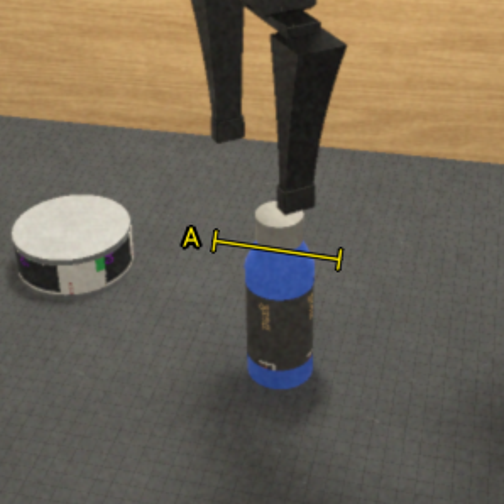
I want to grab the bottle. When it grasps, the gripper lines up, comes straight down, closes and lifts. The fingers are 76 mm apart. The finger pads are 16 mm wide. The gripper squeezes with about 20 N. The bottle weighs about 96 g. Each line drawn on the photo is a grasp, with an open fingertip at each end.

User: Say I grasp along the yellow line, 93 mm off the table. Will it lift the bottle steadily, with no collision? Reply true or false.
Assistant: true
